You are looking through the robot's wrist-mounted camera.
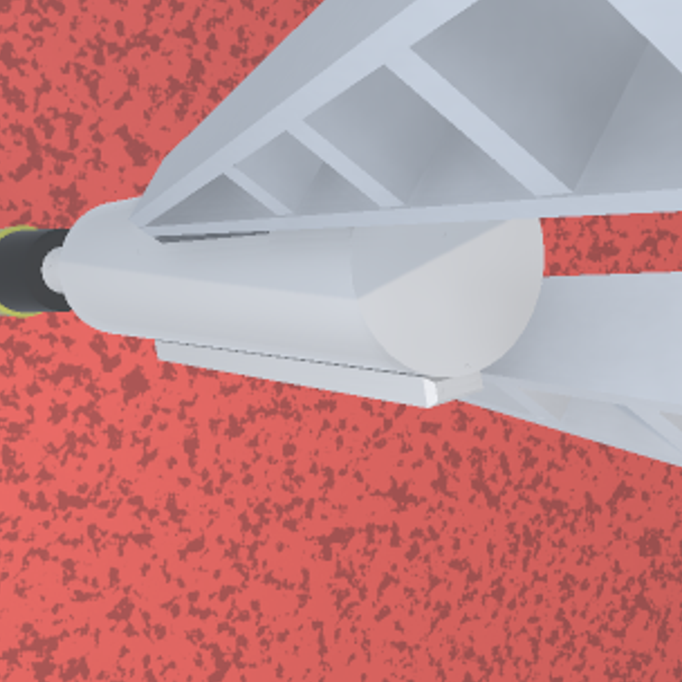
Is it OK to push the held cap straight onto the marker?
Yes. It's lined up and straight, so guide it straight on.
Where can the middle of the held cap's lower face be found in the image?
[118, 268]
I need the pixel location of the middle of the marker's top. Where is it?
[95, 268]
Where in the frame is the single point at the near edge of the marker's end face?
[81, 269]
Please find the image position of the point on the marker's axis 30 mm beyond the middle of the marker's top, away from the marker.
[232, 264]
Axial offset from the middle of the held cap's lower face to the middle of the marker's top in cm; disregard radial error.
0.7 cm
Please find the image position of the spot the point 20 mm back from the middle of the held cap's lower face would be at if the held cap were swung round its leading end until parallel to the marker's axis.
[212, 264]
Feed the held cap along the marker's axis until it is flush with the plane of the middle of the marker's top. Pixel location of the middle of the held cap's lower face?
[95, 268]
